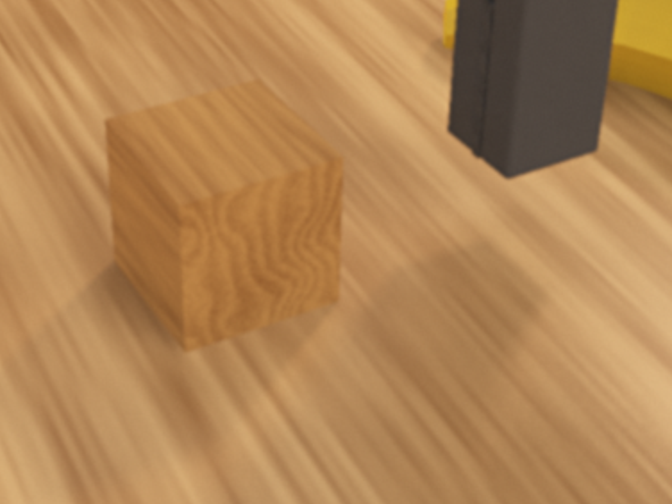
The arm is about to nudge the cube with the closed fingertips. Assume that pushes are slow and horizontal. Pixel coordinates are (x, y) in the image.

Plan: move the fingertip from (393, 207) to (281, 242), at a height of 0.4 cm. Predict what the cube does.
It slides along with almost no turn.
